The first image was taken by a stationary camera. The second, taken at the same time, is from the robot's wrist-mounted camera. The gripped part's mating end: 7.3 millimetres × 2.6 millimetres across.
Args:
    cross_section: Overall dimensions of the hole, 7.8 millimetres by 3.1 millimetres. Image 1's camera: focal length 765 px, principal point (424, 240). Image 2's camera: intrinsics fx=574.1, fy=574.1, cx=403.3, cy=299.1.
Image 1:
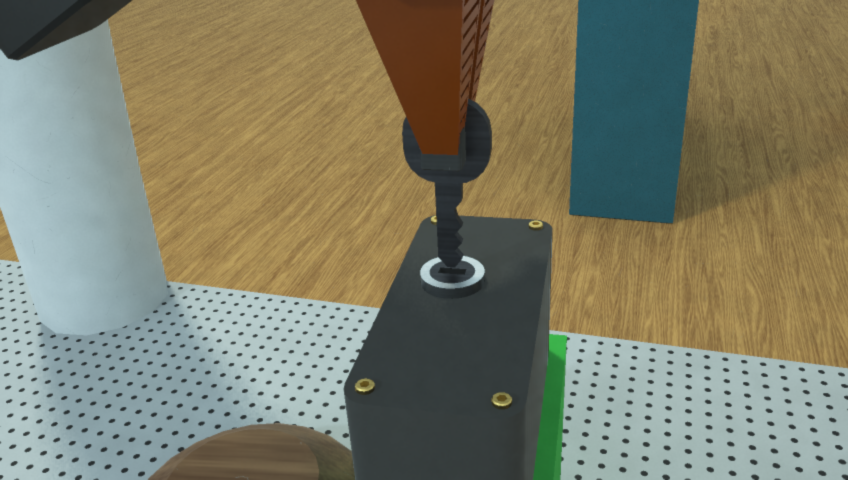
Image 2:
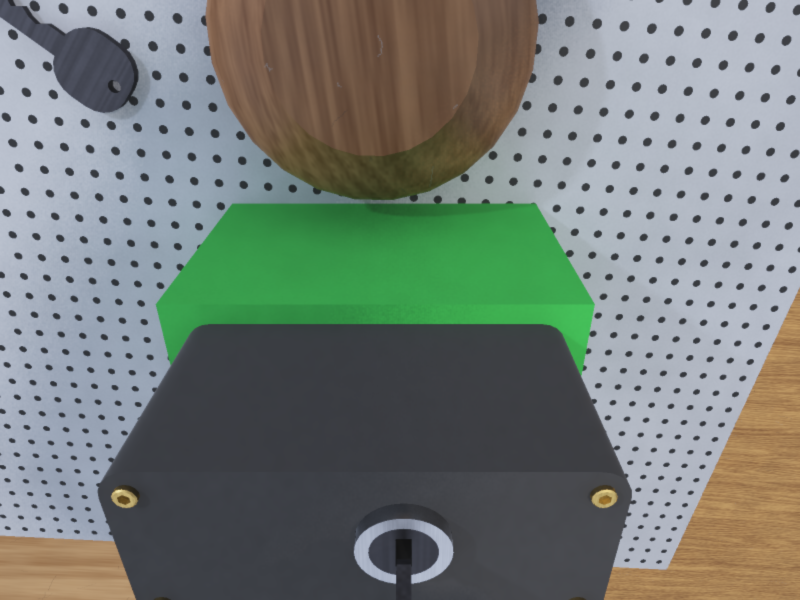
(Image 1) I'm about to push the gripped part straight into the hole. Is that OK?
Yes. It's lined up and straight, so slide it straight in.
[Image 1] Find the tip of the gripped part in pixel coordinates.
(452, 265)
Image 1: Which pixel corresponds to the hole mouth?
(452, 271)
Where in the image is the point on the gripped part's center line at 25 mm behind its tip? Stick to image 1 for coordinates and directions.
(448, 185)
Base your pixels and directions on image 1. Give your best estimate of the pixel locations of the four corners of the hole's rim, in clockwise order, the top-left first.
(440, 267), (466, 269), (464, 274), (438, 273)
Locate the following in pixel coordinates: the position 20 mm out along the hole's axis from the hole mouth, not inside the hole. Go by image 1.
(449, 209)
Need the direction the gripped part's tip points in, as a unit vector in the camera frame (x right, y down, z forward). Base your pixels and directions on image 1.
[0.05, 0.88, 0.48]
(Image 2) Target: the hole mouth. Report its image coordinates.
(403, 552)
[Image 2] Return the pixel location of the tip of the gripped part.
(403, 562)
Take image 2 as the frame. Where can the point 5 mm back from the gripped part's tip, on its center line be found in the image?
(403, 587)
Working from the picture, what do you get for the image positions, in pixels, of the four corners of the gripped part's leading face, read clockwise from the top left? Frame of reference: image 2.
(396, 558), (410, 558), (410, 566), (396, 566)
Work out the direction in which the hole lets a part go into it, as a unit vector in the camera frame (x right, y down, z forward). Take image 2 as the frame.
[0.00, -0.49, 0.87]
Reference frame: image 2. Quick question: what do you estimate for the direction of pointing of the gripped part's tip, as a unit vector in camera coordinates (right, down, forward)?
[0.00, -0.49, 0.87]
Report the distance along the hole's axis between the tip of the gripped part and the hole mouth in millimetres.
2.1 mm
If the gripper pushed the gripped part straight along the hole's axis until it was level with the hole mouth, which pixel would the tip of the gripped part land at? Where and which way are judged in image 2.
(403, 552)
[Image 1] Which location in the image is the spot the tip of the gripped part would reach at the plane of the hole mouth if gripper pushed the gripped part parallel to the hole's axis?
(452, 271)
